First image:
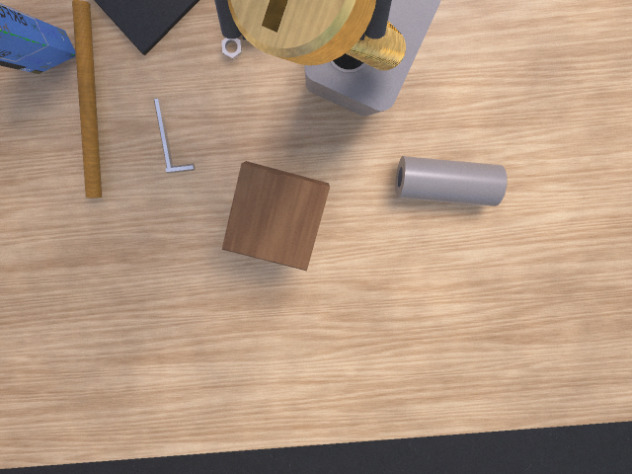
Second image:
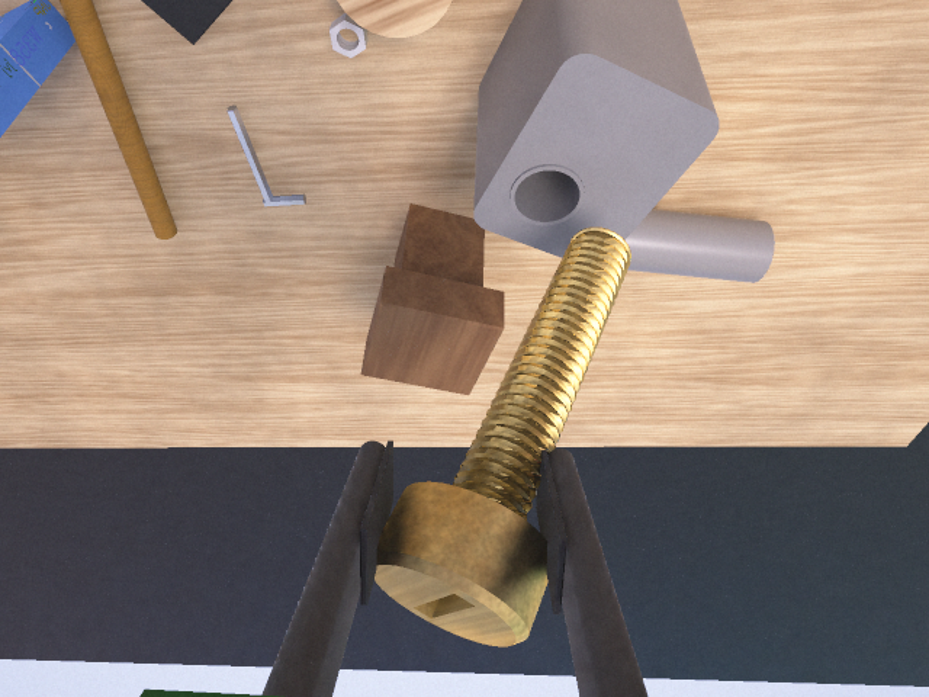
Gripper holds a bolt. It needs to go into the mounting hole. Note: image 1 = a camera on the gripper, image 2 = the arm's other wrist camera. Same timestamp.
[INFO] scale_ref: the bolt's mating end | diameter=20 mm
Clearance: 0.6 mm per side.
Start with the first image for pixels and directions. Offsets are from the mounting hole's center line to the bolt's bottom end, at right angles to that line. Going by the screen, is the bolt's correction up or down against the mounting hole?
The correction is up on the screen.
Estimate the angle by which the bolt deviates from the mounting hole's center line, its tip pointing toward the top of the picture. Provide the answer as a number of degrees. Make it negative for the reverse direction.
0.6
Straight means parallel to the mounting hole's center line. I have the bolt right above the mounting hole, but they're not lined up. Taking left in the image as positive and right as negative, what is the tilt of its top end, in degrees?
21.5°
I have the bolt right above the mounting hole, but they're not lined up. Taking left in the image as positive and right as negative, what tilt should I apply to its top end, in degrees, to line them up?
-21.5°
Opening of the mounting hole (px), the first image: [349, 48]
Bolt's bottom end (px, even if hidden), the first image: [386, 49]
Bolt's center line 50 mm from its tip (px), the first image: [359, 29]
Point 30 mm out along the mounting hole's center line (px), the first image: [354, 36]
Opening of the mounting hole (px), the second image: [547, 197]
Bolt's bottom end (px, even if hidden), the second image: [601, 250]
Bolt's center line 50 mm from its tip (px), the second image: [548, 368]
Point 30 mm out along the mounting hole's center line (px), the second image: [551, 262]
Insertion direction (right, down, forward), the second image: [0.05, -0.79, 0.61]
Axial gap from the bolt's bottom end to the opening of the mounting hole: 20 mm
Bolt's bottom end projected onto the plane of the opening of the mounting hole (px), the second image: [595, 208]
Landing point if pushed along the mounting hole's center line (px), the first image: [380, 56]
